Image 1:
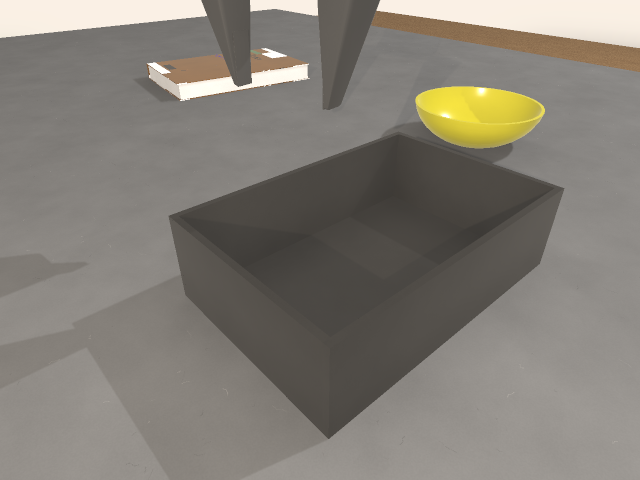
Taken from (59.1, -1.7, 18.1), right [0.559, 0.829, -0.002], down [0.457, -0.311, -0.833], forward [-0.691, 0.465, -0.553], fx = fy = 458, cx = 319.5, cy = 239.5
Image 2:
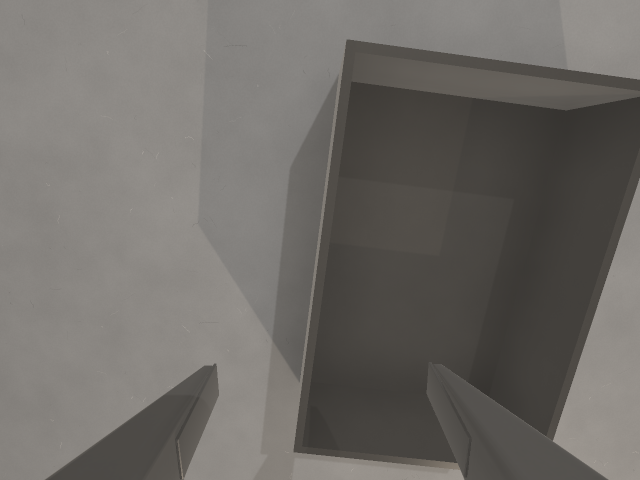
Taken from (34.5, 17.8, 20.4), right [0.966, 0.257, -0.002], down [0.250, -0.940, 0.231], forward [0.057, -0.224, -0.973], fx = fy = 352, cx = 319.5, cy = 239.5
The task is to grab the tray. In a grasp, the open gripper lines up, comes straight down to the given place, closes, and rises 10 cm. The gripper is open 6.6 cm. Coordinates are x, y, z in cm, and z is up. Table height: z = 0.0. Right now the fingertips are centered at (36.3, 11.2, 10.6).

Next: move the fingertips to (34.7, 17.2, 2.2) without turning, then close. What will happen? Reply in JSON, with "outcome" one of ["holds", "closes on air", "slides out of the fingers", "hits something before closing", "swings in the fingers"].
{"outcome": "holds"}
